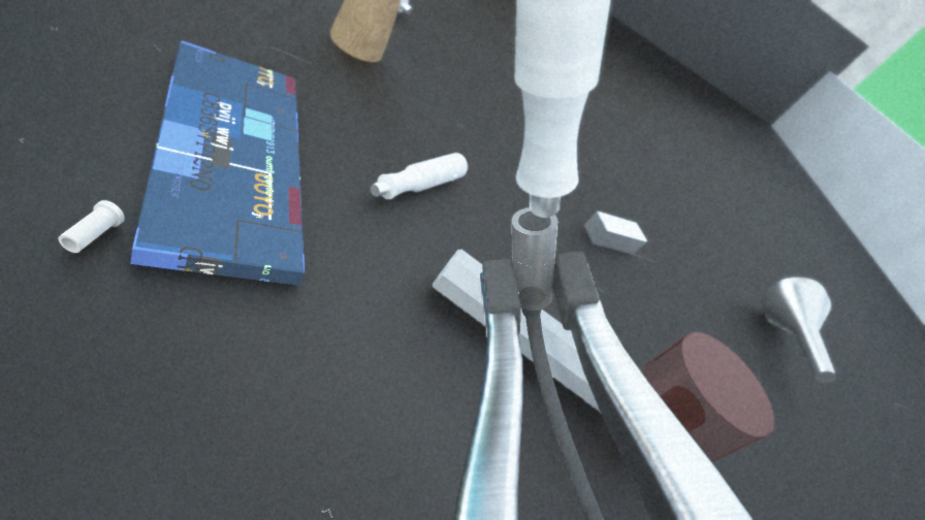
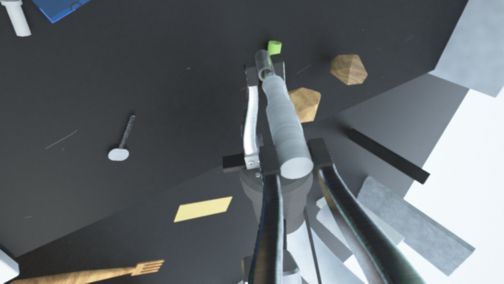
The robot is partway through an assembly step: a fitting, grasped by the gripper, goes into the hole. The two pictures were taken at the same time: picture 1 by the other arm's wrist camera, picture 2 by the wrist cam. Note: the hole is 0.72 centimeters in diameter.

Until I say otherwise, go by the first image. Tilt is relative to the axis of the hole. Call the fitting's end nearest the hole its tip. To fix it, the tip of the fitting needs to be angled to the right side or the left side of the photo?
It needs to be angled to the right side.

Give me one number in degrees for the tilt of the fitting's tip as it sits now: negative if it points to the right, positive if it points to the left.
+2°

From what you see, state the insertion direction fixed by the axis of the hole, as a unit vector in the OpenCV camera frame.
[0.07, 0.73, 0.68]

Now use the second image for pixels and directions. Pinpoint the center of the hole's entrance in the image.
[266, 74]

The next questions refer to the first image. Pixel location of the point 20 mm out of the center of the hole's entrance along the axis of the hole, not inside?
[537, 139]

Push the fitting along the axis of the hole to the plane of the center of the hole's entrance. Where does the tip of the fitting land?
[543, 220]

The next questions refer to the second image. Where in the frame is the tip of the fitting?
[270, 76]

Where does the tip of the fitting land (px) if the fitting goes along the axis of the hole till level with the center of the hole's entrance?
[269, 74]

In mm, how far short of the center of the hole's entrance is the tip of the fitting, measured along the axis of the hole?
3.3 mm

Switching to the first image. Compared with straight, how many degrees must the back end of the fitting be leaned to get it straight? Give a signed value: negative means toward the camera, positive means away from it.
+4°

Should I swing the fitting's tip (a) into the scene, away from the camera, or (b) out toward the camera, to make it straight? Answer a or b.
b

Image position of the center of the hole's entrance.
[534, 220]

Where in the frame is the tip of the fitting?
[544, 208]

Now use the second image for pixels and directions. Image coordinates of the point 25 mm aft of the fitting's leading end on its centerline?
[278, 103]

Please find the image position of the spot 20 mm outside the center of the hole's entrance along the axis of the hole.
[271, 92]

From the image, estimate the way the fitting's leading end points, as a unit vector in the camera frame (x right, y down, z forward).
[-0.11, -0.72, 0.69]

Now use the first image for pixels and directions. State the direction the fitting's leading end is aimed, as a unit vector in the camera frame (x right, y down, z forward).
[0.05, 0.69, 0.73]

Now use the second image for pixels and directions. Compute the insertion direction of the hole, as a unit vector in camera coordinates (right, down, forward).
[-0.09, -0.67, 0.74]

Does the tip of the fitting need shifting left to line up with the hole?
Yes

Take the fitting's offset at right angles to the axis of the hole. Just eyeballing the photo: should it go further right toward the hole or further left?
It should go further left.
